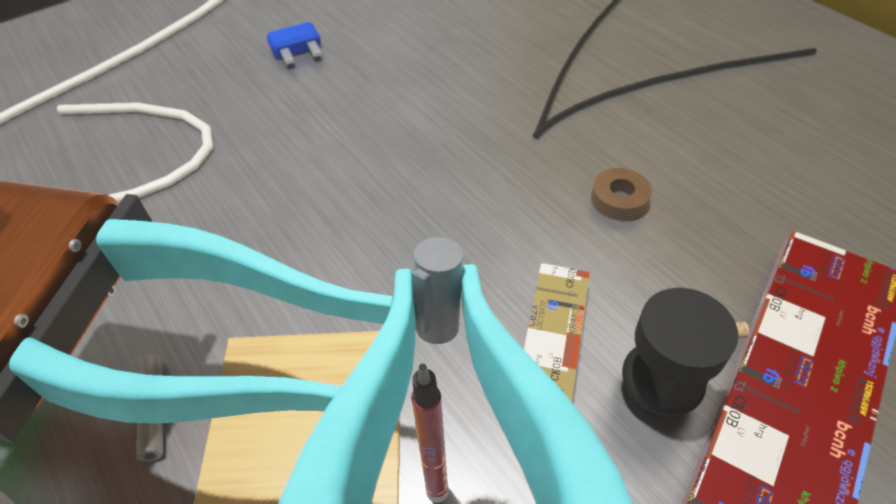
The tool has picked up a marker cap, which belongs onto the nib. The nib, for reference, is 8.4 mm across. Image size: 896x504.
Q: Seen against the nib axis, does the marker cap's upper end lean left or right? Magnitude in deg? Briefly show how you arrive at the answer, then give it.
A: Leading end at (437, 327)
30 mm back along its center line: (438, 254)
If it were straight, that would be at (432, 265)
The difference has a component of 7.0 px right
At about 3.79 px/mm, that's 7.0 / 3.79 = 1.8 mm
Its upper end leans asin(1.8 / 30) = 3° that way, so its leading end points left
Answer: 3° right
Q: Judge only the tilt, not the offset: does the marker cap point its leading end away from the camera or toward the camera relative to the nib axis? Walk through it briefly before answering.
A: Leading end at (437, 327)
30 mm back along its center line: (438, 254)
If it were straight, that would be at (432, 265)
The difference has a component of 10.7 px away from the camera
At about 2.97 px/mm, that's 10.7 / 2.97 = 3.6 mm
Its upper end leans asin(3.6 / 30) = 7° that way, so its leading end points toward the camera
Answer: Toward
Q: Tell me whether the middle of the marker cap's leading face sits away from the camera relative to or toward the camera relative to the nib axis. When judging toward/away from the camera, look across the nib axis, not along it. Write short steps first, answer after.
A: Leading end at (437, 327), nib at (422, 366)
Gap along the axis ≈ 13.7 mm
Pushed straight on, it lands at (439, 351)
Its miss has a component of 14.2 px away from the camera
Scale that way ≈ 2.83 px/mm
Offset = 14.2 / 2.83 = 5.0 mm
Answer: Away
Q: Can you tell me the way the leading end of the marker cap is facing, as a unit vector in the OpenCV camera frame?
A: [-0.02, 0.73, 0.68]
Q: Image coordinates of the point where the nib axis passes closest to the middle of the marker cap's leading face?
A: (420, 343)
